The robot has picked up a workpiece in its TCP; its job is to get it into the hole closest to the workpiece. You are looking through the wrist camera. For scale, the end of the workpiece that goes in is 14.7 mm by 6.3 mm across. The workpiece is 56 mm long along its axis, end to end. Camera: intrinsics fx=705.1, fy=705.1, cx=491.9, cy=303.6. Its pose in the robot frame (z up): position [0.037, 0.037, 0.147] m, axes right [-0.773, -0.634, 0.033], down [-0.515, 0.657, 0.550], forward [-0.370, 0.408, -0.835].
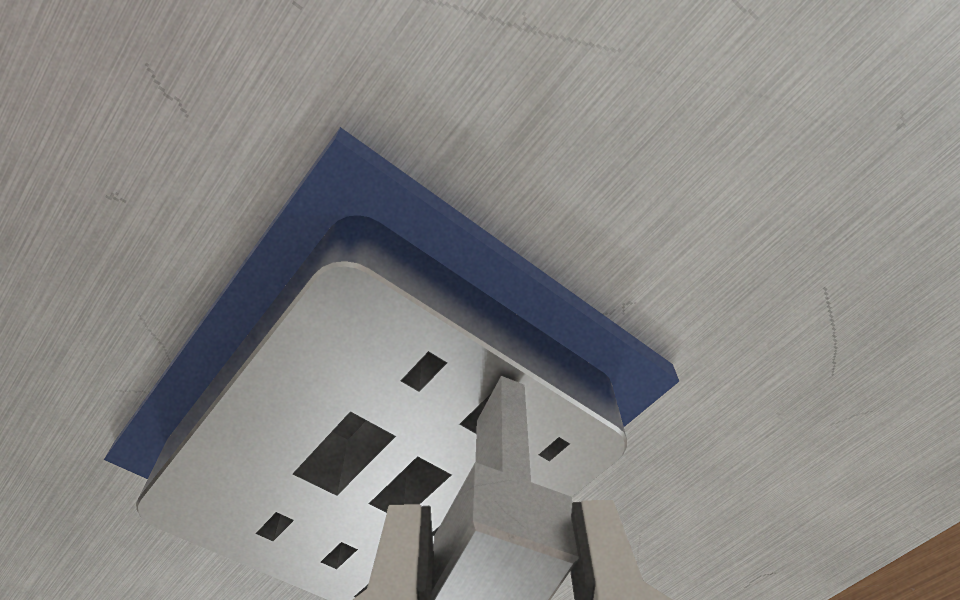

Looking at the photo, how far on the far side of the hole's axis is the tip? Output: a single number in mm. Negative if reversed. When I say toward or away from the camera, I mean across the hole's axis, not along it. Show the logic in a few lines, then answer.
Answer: Tip at [500, 403], hole at [491, 412]
Gap along the axis ≈ 2.4 mm
Pushed straight in, it lands at [500, 396]
Its miss has a component of 15.2 px nearer to the camera
Scale that way ≈ 2.99 px/mm
Offset = 15.2 / 2.99 = 5.1 mm
So: -5.1

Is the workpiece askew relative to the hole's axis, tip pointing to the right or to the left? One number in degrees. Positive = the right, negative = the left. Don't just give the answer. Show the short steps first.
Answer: Tip at [500, 403]
50 mm back along its center line: [502, 558]
If it were straight, that would be at [511, 579]
The difference has a component of 8.3 px to the left
At about 5.35 px/mm, that's 8.3 / 5.35 = 1.6 mm
Its back end leans asin(1.6 / 50) = 2° that way, so its tip points to the right
So: 2

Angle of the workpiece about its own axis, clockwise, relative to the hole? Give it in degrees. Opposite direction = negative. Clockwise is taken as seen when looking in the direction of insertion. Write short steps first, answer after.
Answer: Across its tip, its midline runs from [488, 398] to [511, 407]
Matched to the hole, that would run from [490, 396] to [510, 409]
So it's rolled about 15° anticlockwise
So: -15

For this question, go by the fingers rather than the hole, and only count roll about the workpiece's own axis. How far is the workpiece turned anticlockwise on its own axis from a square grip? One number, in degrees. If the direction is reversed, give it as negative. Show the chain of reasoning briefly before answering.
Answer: Across its tip, its midline runs from [488, 398] to [511, 407]
Square in the fingers, that would run from [487, 403] to [513, 403]
So it's rolled about 24° clockwise
So: -24

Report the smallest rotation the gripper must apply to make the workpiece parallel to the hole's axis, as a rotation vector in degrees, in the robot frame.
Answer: [-4, -6, 0]

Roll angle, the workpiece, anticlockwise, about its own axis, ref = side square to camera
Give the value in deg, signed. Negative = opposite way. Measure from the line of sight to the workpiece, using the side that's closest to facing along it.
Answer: -25

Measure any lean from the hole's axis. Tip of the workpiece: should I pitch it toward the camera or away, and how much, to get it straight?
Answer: Toward, 7°

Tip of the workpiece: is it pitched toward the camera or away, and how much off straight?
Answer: Away, 7°

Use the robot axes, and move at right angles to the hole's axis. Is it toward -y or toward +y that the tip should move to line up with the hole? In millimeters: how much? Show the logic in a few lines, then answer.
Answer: Move to the right ≈ -2.3 mm, along [-0.74, -0.67, 0.00]
Move further from the camera ≈ 5.1 mm, along [-0.67, 0.74, 0.00]
y: -2.3 × -0.67 + 5.1 × 0.74 = 5.3 mm
So: +y, 5.3 mm

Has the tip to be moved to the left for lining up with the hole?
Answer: yes

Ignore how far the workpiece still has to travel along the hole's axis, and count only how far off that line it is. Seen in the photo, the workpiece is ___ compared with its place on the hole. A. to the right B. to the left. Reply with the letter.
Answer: A

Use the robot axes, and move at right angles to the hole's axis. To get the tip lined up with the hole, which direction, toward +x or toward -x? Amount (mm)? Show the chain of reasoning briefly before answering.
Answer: Move to the right ≈ -2.3 mm, along [-0.74, -0.67, 0.00]
Move further from the camera ≈ 5.1 mm, along [-0.67, 0.74, 0.00]
x: -2.3 × -0.74 + 5.1 × -0.67 = -1.7 mm
So: -x, 1.7 mm
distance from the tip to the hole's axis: 5.6 mm
